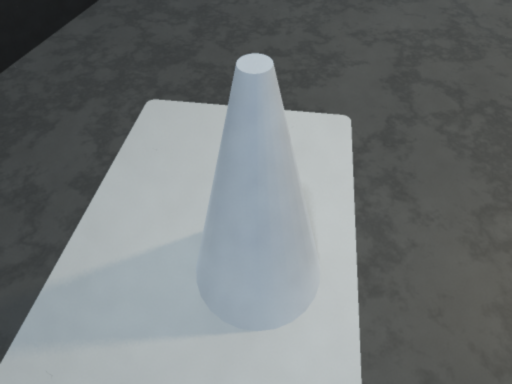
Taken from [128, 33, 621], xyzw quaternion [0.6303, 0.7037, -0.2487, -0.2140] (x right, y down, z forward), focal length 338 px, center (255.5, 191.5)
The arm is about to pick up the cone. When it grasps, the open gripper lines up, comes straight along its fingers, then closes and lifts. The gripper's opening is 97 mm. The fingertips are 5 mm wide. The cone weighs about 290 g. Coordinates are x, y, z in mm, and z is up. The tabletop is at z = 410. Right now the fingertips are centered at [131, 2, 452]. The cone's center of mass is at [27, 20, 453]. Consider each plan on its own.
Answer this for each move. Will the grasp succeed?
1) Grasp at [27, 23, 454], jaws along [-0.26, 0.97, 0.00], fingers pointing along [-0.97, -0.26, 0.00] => Yes.
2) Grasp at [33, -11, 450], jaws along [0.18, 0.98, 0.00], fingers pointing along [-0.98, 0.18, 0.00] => No.
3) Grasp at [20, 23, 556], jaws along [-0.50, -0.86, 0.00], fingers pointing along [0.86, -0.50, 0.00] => No.
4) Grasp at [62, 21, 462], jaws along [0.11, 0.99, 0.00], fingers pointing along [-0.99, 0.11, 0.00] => No.
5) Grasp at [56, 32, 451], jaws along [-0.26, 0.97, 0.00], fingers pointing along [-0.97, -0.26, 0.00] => No.
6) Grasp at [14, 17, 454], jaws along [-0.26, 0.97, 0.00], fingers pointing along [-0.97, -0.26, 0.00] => Yes.
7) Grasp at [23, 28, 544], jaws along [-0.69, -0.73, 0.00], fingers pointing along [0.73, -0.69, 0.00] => No.
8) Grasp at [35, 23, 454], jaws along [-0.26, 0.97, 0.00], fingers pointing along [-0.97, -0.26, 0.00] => Yes.
